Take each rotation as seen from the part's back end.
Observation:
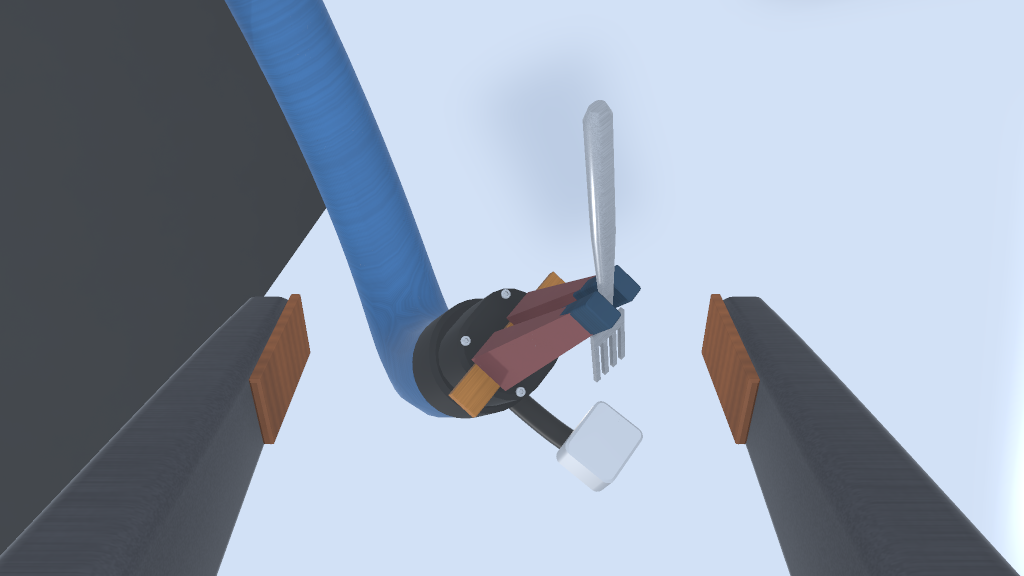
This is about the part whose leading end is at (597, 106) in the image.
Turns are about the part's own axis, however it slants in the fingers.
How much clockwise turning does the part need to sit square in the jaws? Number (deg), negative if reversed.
10
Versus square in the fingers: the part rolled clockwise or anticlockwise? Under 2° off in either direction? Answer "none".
anticlockwise
